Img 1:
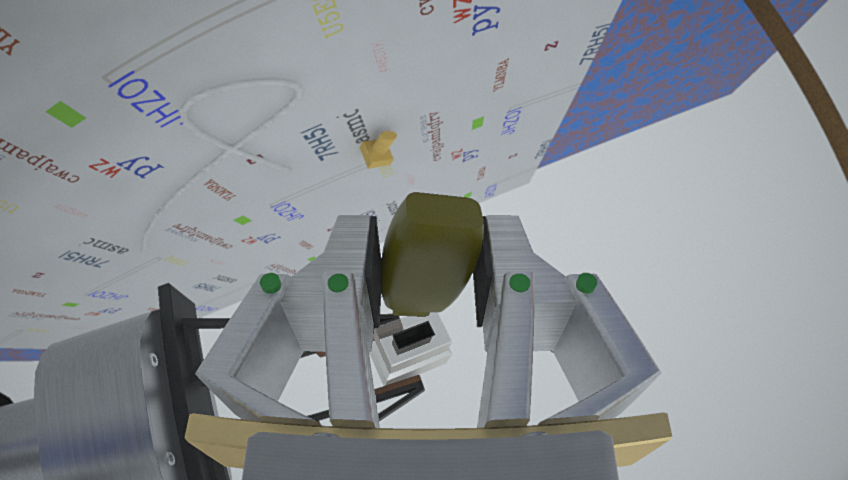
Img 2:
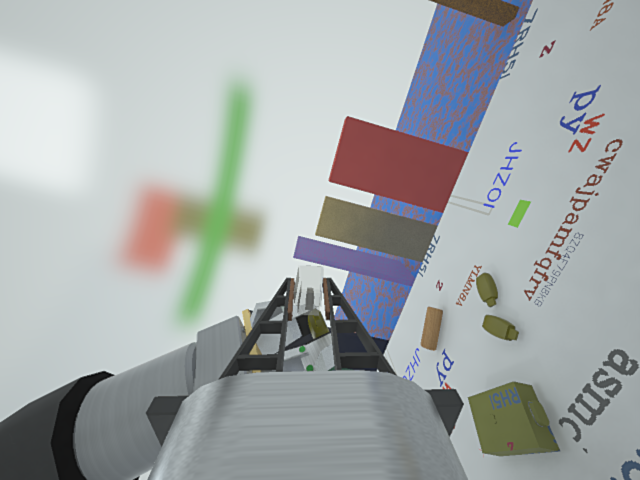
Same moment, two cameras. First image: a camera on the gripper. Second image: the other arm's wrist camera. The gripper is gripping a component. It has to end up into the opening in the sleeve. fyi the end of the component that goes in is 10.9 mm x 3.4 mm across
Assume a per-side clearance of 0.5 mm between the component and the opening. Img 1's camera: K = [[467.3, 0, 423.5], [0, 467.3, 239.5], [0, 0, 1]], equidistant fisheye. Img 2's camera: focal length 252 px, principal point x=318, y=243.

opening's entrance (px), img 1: x=413, y=334
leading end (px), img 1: x=409, y=312
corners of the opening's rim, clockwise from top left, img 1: x=393, y=335, x=427, y=322, x=433, y=334, x=399, y=347
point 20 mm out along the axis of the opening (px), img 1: x=422, y=311
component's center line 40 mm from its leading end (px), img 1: x=441, y=221
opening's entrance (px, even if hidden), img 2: x=309, y=302
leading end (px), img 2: x=315, y=314
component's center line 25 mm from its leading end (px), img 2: x=320, y=332
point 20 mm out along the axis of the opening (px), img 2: x=310, y=321
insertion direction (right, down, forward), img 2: [0.01, -0.82, -0.58]
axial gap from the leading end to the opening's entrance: 1.1 cm
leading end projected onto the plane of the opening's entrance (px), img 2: x=315, y=304
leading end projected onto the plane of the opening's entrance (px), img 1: x=405, y=324
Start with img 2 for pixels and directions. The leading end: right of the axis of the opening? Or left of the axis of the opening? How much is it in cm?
right, 0.4 cm
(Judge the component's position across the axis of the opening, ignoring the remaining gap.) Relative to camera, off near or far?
Near
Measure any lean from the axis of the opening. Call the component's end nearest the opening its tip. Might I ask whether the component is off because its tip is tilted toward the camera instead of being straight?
Yes
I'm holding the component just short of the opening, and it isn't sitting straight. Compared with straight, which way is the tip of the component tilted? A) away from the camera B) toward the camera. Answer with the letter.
B
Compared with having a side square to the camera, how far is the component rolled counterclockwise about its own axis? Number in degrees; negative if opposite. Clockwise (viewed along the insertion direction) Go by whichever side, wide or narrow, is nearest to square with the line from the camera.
-7.1
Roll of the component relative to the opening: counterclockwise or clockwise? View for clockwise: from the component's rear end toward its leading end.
clockwise
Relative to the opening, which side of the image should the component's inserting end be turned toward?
Right
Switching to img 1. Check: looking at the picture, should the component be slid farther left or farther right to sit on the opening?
Farther right
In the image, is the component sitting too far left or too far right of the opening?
Left
